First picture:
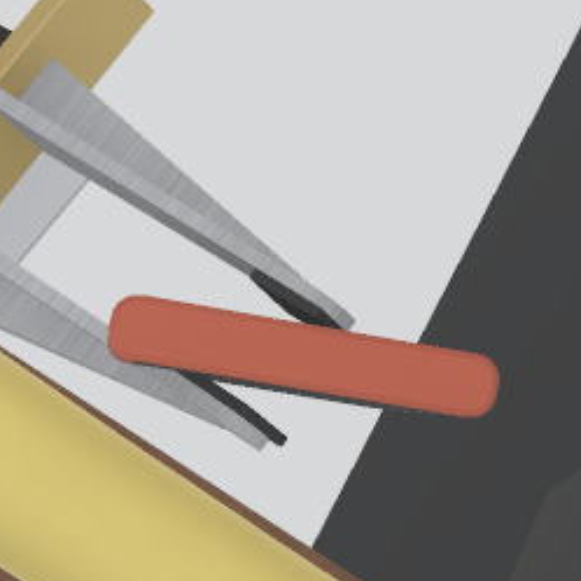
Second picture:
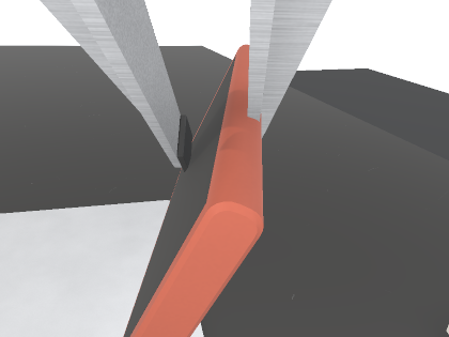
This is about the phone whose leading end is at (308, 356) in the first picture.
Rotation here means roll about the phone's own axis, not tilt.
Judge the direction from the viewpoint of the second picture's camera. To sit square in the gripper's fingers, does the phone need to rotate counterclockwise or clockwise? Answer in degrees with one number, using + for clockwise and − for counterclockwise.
-26

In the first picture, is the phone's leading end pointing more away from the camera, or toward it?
toward
